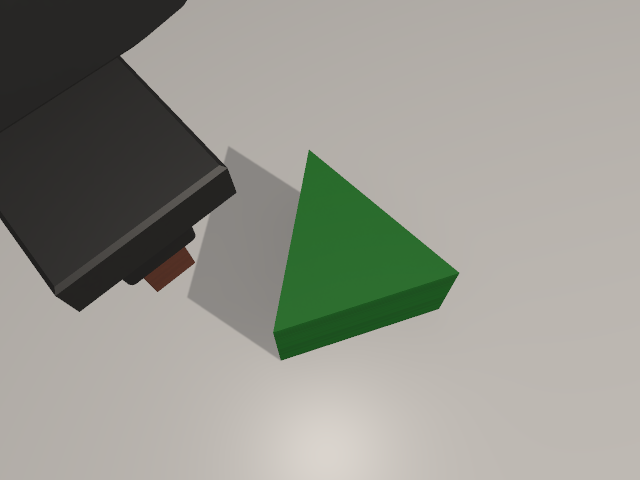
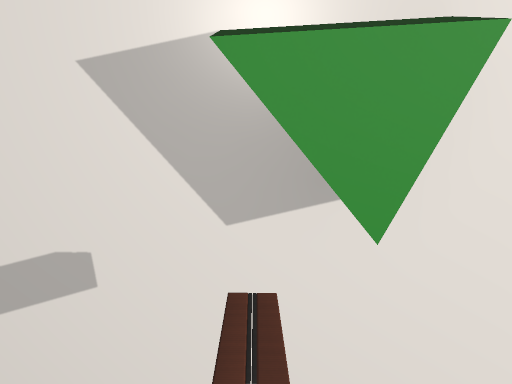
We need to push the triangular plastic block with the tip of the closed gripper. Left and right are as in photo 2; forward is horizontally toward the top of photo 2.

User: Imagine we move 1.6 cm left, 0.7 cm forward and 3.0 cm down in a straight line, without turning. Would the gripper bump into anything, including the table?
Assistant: No
